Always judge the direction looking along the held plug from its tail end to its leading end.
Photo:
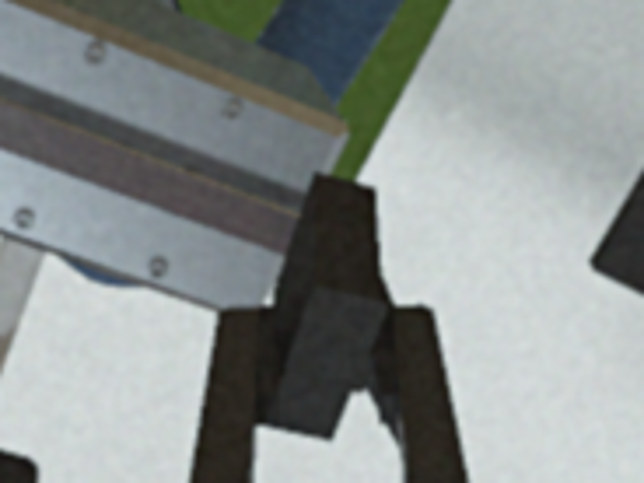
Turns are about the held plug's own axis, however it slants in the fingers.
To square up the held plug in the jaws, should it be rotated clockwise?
no
